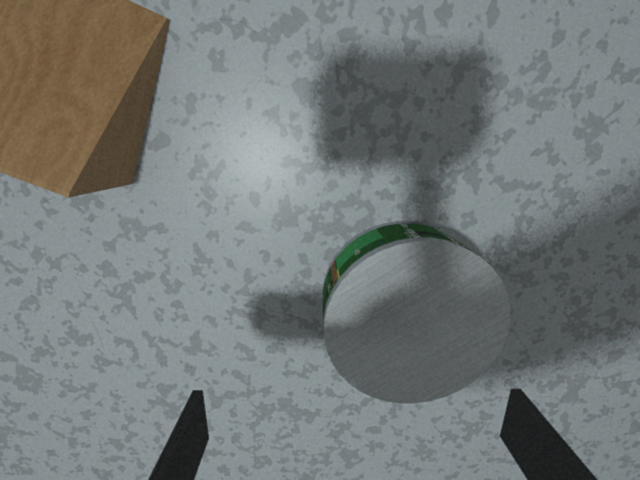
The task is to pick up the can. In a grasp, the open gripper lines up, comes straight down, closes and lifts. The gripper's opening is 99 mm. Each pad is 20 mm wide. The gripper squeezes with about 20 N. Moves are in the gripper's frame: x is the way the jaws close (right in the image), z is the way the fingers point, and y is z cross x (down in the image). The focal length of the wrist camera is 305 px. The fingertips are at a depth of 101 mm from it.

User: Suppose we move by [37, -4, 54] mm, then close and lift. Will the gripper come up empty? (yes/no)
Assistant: no

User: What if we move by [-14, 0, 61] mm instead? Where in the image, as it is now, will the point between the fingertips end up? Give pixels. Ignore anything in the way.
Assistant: [315, 315]

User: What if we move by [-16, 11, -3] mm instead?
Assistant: [307, 447]

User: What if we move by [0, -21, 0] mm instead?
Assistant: [359, 359]

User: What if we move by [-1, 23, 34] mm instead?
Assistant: [343, 391]
